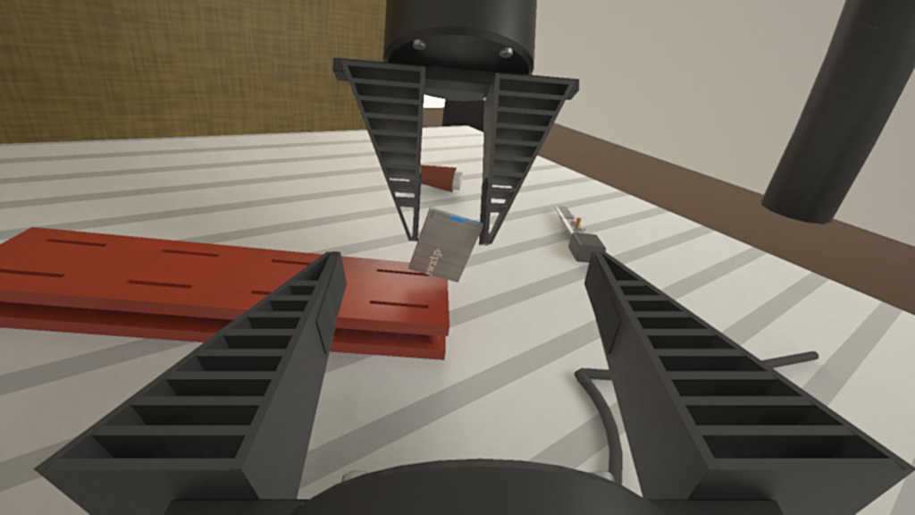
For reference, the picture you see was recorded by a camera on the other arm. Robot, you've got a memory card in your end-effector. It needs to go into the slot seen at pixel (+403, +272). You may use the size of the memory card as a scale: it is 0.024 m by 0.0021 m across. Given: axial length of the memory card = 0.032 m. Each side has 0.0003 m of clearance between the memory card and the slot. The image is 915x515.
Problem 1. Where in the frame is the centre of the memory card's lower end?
(433, 274)
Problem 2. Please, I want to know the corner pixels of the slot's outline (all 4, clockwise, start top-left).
(377, 268), (429, 273), (429, 276), (376, 271)
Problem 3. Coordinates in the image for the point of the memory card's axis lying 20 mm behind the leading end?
(447, 239)
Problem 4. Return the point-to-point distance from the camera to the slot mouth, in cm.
21.0 cm
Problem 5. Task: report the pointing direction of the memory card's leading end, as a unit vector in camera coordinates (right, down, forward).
[-0.34, 0.79, 0.51]
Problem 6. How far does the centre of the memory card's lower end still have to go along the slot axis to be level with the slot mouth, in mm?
3.7 mm
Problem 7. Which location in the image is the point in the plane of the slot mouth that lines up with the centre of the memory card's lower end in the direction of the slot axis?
(432, 281)
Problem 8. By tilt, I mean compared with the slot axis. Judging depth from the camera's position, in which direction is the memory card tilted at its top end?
Toward the camera's position
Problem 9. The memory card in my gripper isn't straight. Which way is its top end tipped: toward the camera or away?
Toward the camera.
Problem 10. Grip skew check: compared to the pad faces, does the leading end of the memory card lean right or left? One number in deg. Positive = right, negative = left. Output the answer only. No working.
-15
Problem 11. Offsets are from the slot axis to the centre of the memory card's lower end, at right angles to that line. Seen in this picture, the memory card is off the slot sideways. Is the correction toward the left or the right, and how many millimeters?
Toward the left, 14.0 mm
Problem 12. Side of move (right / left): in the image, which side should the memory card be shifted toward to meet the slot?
Left
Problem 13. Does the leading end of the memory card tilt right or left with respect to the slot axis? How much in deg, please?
Left, 12°
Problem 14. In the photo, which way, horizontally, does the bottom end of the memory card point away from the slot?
Left
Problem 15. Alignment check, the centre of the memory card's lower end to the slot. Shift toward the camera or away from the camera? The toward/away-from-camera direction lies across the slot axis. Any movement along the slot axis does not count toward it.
Away
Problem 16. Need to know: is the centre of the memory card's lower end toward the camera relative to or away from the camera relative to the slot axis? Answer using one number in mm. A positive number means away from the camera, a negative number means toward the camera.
-5.3
